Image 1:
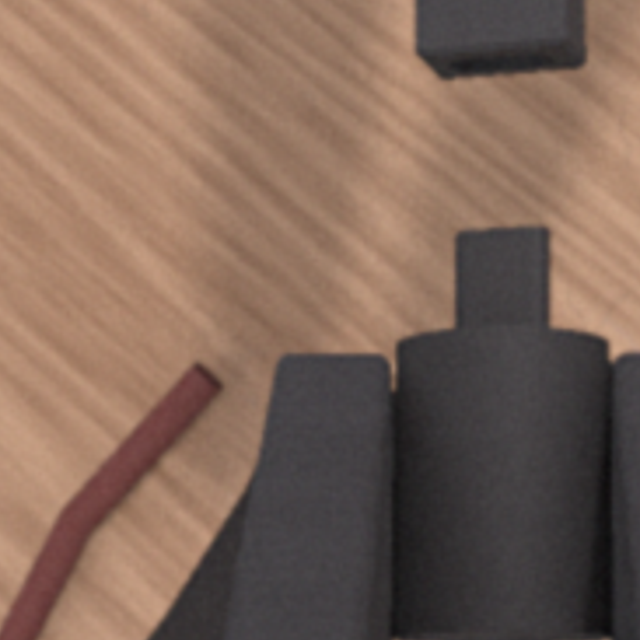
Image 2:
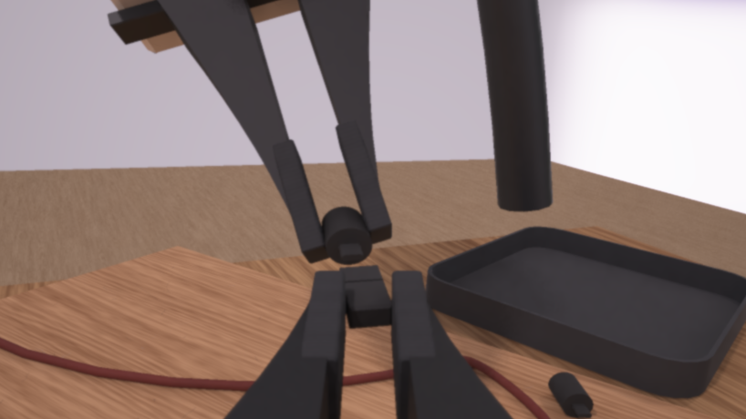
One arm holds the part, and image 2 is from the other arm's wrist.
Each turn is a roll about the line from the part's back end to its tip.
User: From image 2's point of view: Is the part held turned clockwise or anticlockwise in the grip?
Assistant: clockwise
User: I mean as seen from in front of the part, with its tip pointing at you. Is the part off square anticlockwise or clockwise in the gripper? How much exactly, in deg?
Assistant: 15° clockwise
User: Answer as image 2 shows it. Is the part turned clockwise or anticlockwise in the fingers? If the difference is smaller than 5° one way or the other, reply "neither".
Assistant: clockwise
